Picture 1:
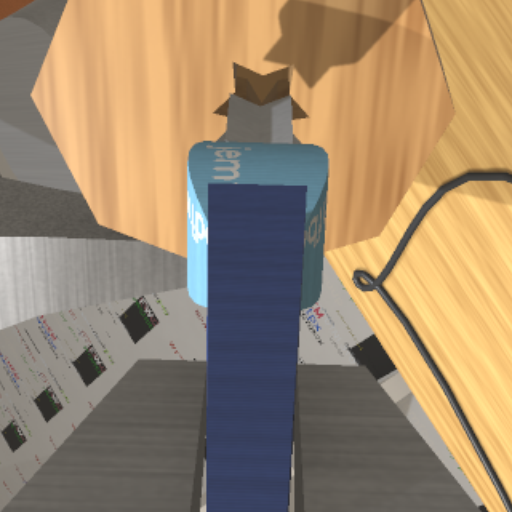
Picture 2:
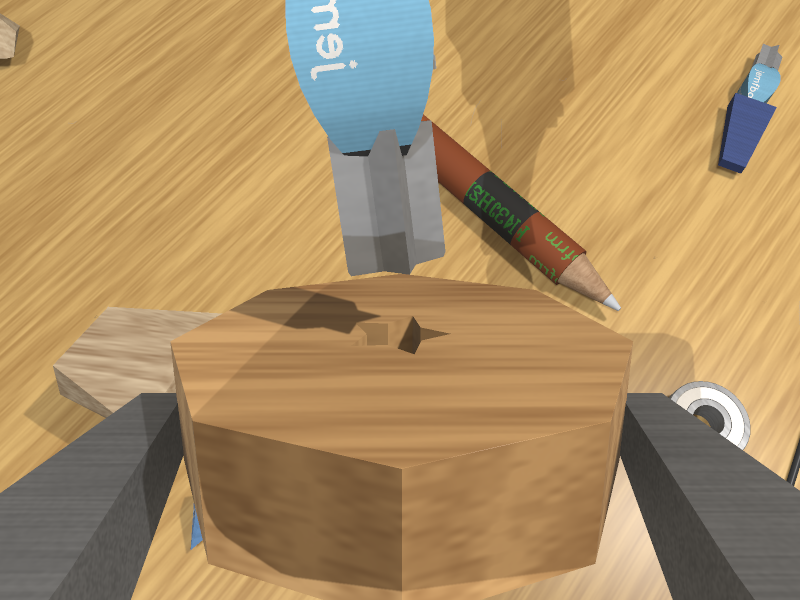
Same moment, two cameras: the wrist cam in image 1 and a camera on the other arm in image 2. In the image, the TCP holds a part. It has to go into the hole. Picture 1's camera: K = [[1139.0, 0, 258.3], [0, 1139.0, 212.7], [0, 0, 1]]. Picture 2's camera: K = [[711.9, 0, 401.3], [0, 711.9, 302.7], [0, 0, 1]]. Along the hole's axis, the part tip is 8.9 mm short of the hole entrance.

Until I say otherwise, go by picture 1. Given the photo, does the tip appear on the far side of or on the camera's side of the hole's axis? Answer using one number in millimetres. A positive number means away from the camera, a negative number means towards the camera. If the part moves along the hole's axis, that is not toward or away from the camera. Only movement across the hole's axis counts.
-0.4

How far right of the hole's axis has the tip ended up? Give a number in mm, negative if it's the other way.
-0.2

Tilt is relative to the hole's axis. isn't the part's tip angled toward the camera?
no

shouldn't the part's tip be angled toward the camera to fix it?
yes
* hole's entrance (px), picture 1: [261, 101]
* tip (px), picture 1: [259, 131]
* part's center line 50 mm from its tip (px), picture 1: [252, 355]
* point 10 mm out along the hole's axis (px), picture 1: [260, 138]
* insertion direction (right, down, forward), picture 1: [0.02, -0.54, 0.84]
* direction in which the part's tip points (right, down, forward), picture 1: [0.01, -0.43, 0.90]
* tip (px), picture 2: [393, 262]
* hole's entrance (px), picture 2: [396, 333]
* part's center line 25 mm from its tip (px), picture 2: [363, 35]
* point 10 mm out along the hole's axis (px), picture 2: [396, 253]
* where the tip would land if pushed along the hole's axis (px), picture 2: [393, 334]
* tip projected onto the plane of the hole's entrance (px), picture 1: [260, 98]
